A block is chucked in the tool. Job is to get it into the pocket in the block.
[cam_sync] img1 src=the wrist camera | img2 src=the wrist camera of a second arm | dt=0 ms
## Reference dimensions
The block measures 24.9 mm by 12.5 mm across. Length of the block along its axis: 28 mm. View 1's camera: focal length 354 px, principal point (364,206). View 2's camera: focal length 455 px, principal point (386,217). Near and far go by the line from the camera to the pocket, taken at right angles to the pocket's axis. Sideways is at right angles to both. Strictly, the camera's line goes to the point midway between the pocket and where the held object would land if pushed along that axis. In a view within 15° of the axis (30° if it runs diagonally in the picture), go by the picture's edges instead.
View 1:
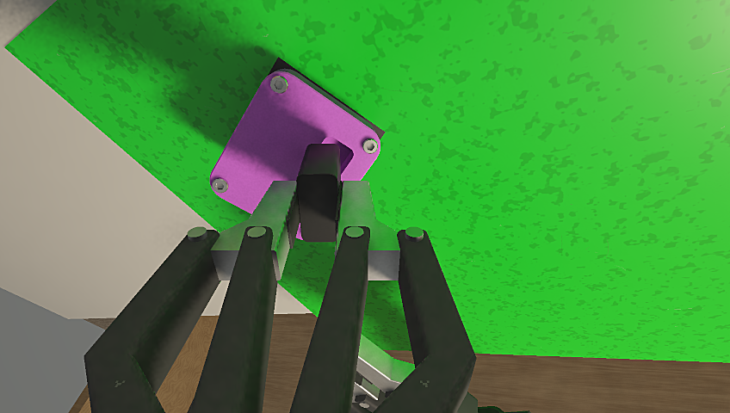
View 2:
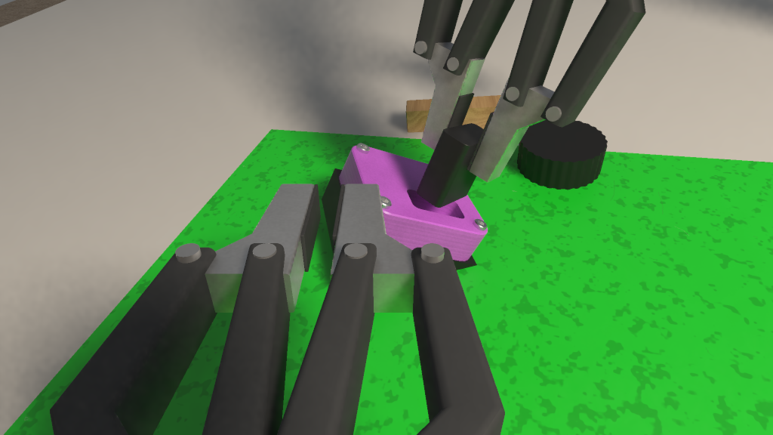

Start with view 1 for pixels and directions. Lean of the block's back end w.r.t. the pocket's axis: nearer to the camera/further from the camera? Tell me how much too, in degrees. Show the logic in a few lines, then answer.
Leading end at (324,174)
20 mm back along its center line: (320,198)
If it were straight, that would be at (324,194)
The difference has a component of 4.0 px further from the camera
At about 2.74 px/mm, that's 4.0 / 2.74 = 1.5 mm
Its back end leans asin(1.5 / 20) = 4° that way, so its leading end points nearer to the camera
=> Further, 4 degrees
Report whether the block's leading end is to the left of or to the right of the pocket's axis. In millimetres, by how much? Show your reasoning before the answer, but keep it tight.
Leading end at (324,174), pocket at (324,169)
Gap along the axis ≈ 5.6 mm
Pushed straight in, it lands at (324,169)
Its miss has a component of 0.1 px to the left
Scale that way ≈ 2.51 px/mm
Offset = 0.1 / 2.51 = 0.0 mm
=> 0.0 mm
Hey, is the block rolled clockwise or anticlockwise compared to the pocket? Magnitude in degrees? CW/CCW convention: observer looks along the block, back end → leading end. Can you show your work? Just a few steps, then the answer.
Across its leading end, its midline runs from (308,174) to (340,174)
Matched to the pocket, that would run from (310,165) to (337,182)
So it's rolled about 35° anticlockwise
=> Anticlockwise, 35 degrees
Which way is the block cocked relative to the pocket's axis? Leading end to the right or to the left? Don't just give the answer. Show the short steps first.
Leading end at (324,174)
20 mm back along its center line: (320,198)
If it were straight, that would be at (324,194)
The difference has a component of 3.7 px to the left
At about 2.99 px/mm, that's 3.7 / 2.99 = 1.2 mm
Its back end leans asin(1.2 / 20) = 3° that way, so its leading end points to the right
=> Right
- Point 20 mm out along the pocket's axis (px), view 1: (324,188)
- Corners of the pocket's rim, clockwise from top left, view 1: (327,133), (356,152), (321,202), (293,186)
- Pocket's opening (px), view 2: (436,204)
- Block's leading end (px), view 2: (442,193)
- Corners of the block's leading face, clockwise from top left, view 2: (413,191), (446,179), (468,195), (437,209)
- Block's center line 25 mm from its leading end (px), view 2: (467,140)
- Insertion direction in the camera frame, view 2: [-0.41, 0.76, 0.50]
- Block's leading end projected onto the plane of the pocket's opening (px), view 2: (435,204)
